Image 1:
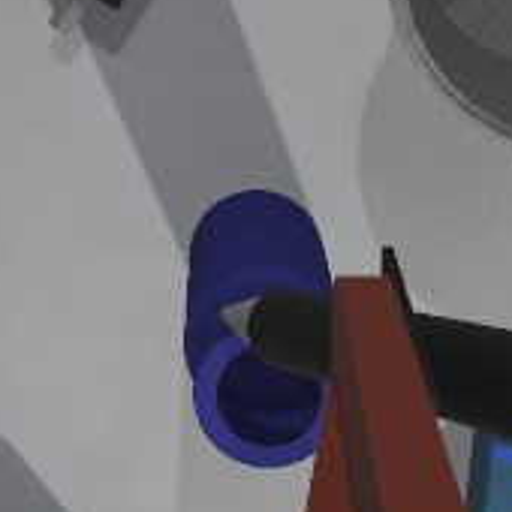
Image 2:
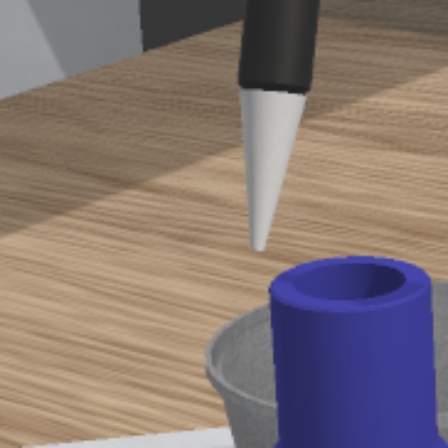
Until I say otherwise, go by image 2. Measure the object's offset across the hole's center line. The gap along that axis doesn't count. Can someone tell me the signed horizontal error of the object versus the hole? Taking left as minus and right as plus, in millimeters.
-10.9 mm
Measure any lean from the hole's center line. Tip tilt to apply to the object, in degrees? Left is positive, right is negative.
-9°
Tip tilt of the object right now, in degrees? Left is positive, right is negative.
+9°
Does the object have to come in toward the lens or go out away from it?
in
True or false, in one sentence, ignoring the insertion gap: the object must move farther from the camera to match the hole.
False, it must not move farther from the camera.
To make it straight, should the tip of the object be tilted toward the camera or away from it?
The tip should be tilted 19° away from the camera.
